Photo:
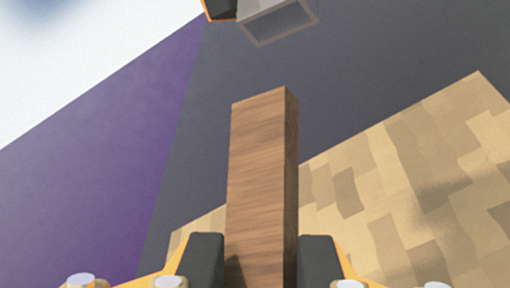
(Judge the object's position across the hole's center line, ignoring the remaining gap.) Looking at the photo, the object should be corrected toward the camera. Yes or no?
Yes

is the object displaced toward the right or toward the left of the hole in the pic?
toward the left

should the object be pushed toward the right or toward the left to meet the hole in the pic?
toward the right
